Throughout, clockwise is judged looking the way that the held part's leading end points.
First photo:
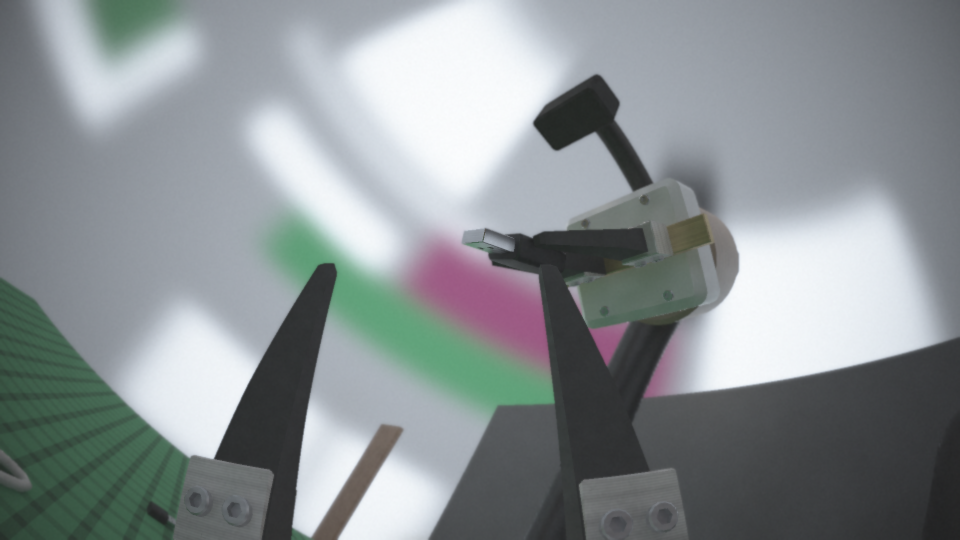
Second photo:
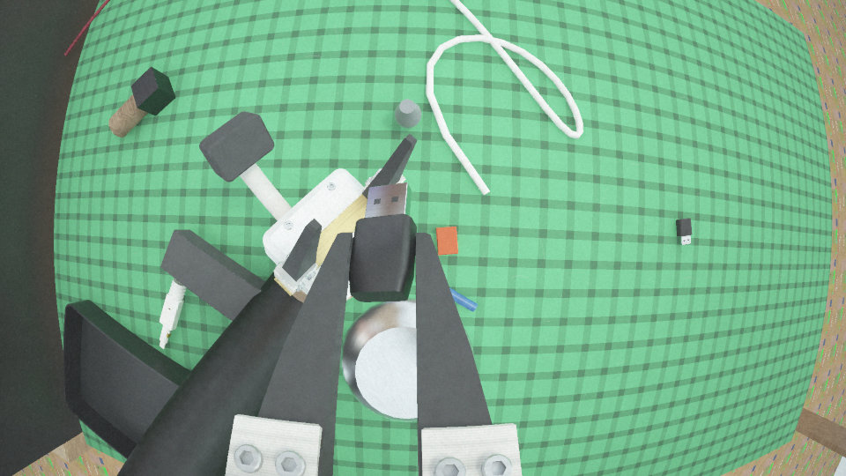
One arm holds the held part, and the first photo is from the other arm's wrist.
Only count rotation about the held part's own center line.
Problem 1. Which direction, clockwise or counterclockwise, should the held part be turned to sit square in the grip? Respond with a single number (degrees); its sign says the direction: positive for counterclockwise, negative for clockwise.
-17
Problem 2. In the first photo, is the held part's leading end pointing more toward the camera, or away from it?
Toward
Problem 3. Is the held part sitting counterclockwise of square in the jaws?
Yes
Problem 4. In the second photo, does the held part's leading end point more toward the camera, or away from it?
Away
